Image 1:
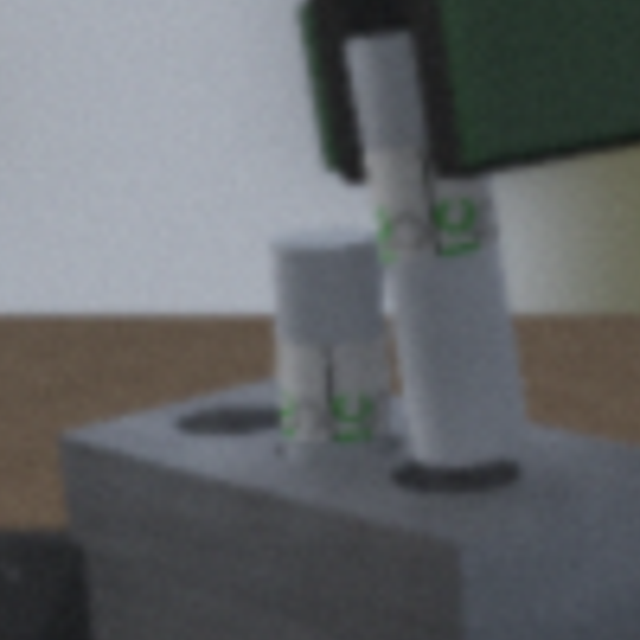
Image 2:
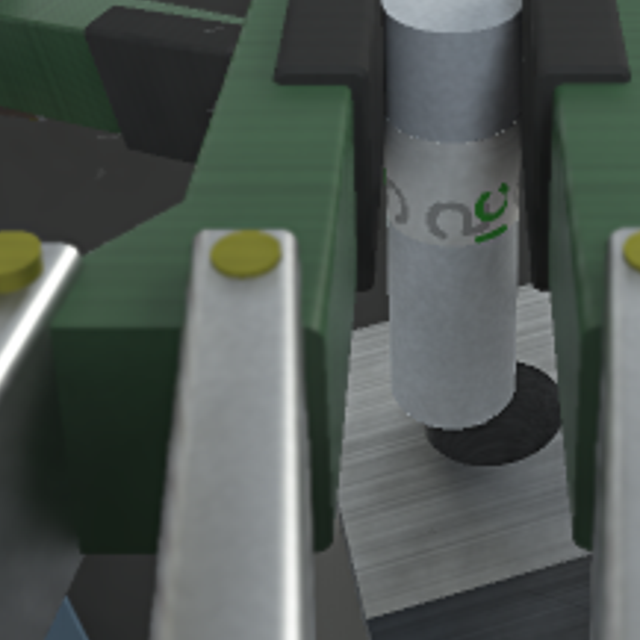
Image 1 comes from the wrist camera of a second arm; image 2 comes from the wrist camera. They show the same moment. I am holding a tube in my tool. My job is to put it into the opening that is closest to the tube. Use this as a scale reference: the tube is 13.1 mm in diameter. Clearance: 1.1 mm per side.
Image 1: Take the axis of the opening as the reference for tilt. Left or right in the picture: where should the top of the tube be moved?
Right
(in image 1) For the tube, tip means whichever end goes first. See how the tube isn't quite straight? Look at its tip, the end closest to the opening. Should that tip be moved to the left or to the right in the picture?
Left
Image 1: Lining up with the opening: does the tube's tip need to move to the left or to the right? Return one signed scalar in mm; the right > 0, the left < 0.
-2
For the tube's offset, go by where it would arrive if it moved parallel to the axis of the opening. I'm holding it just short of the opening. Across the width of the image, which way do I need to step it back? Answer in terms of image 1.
To the left.
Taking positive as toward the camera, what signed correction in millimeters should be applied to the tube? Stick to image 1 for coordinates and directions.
-3 mm
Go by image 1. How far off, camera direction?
3 mm too close to the camera.
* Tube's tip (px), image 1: (473, 454)
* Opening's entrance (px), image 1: (457, 473)
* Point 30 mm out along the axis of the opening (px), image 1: (445, 211)
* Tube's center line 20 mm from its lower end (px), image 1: (445, 277)
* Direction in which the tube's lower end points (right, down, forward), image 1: [0.15, 0.95, 0.27]
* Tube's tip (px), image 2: (452, 390)
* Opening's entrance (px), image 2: (493, 411)
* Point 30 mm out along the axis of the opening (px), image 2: (460, 183)
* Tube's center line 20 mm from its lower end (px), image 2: (452, 232)
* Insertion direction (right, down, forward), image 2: [0.11, 0.87, 0.48]
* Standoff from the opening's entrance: 3 mm
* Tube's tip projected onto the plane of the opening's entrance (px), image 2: (456, 413)
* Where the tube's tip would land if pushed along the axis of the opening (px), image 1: (474, 481)
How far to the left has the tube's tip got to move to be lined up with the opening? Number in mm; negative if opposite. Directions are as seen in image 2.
-4
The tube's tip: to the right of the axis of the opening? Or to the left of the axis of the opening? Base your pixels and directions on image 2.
Left
